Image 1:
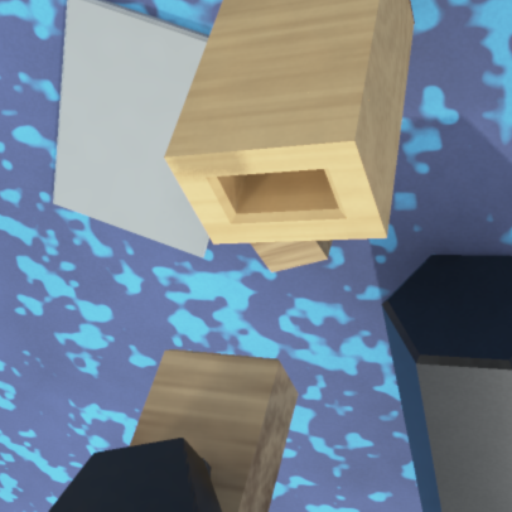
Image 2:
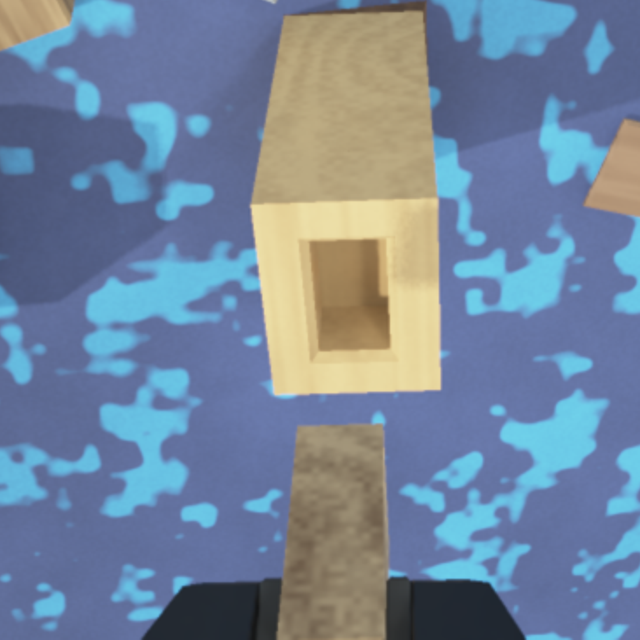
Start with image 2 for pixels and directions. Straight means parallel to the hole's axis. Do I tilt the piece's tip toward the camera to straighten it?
Yes.
